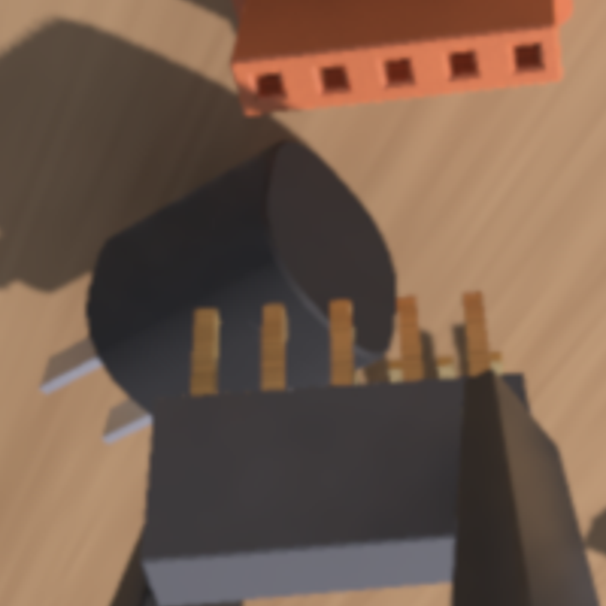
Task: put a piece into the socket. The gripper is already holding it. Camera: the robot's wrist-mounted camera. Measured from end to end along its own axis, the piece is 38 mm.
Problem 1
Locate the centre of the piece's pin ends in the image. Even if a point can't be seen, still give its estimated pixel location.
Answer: (341, 307)
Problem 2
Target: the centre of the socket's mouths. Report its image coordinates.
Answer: (396, 72)
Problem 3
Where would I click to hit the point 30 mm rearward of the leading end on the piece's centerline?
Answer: (347, 510)
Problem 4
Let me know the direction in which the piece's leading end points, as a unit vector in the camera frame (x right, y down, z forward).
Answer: [-0.11, -0.76, 0.64]
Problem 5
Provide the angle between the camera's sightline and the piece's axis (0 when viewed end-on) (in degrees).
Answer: 47°
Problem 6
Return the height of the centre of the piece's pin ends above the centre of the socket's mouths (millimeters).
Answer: 21.0 mm
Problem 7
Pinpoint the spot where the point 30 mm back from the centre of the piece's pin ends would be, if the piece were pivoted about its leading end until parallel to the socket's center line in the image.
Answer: (319, 496)
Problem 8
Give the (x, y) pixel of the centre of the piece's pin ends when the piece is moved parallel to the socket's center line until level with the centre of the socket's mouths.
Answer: (353, 201)
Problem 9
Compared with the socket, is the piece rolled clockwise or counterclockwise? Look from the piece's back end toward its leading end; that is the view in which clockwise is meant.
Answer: Clockwise
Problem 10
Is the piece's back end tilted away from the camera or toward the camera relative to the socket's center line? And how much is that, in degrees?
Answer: Away, 4°
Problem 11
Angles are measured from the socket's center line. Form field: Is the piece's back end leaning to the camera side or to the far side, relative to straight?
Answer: The back end leans 4° to the far side.
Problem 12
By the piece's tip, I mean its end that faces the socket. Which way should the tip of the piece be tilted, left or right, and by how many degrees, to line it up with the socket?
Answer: Right, 6 degrees
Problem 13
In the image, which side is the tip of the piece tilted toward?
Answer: Left
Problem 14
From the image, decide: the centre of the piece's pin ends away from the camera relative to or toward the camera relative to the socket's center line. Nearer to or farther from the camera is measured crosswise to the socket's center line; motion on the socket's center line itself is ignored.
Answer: Away
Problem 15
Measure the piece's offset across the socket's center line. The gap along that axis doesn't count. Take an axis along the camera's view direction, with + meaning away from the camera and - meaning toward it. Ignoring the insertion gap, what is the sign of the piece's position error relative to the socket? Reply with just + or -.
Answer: +
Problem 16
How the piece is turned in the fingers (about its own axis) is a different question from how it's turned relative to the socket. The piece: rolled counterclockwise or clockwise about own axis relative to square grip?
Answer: Clockwise
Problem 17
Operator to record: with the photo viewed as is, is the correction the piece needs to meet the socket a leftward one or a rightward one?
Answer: Rightward
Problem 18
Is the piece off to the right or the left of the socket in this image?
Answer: The left
